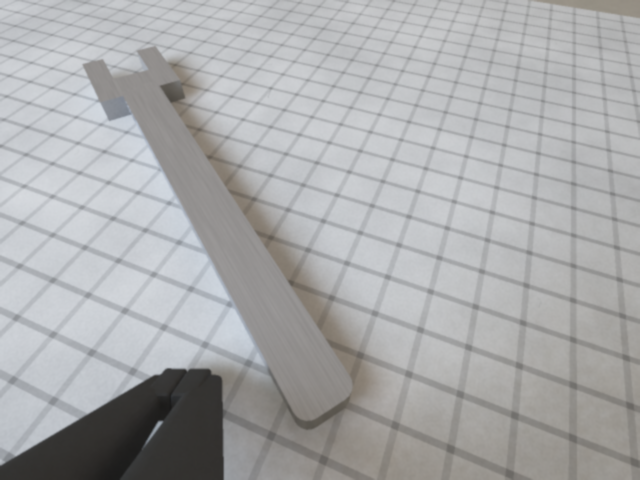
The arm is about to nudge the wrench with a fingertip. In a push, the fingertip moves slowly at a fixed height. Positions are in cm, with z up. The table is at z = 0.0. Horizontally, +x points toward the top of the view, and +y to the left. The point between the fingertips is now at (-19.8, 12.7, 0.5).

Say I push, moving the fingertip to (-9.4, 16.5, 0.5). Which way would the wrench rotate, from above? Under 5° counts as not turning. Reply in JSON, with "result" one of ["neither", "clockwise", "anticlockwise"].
{"result": "neither"}
